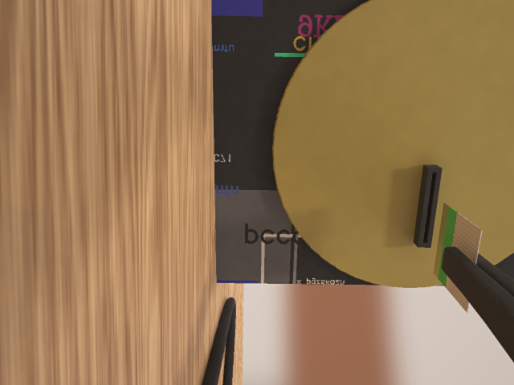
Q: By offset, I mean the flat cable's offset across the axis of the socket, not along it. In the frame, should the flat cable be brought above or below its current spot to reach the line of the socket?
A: Above
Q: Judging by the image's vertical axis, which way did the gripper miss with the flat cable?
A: Down
